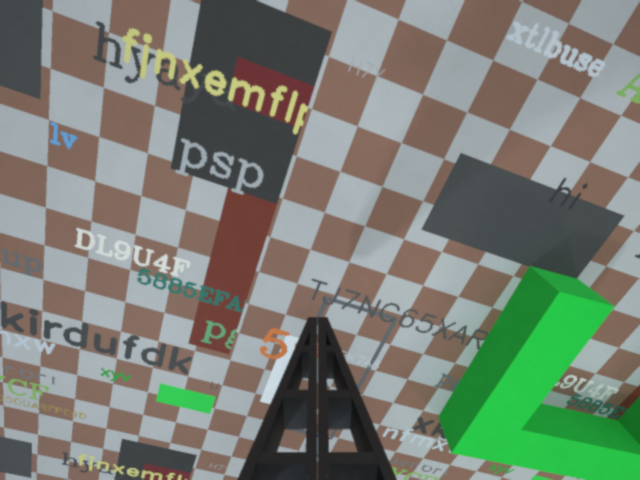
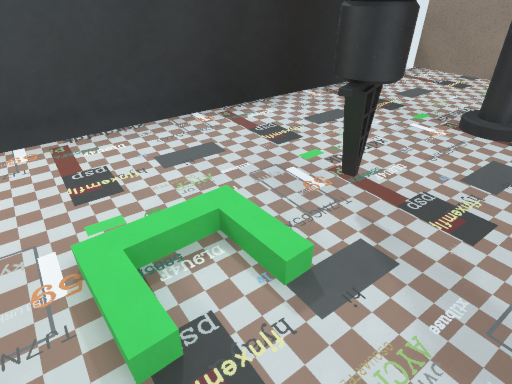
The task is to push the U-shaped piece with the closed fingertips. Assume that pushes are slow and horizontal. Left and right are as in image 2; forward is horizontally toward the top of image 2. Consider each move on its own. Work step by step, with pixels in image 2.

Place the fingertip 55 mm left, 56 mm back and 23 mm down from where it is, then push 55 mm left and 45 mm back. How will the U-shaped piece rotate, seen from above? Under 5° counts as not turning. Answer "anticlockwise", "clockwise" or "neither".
Center of mass: (186, 249)
Path: (299, 225) to (236, 261)
Looking along the push, its line passes 33 mm left of the center of mass.
Pushing on the left turns it clockwise.
Answer: clockwise

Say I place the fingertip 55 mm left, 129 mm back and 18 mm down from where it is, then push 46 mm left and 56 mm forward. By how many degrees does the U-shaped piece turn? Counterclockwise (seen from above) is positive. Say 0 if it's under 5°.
Center of mass: (186, 249)
Path: (312, 284) to (248, 233)
Looking along the push, its line passes 50 mm right of the center of mass.
Pushing on the right turns it counterclockwise.
Answer: 23

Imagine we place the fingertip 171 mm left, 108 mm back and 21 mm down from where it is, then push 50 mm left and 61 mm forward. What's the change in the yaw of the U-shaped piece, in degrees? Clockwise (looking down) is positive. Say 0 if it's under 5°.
Center of mass: (186, 249)
Path: (155, 264) to (118, 216)
Looking along the push, its line passes 26 mm left of the center of mass.
Pushing on the left turns it clockwise.
Answer: 27
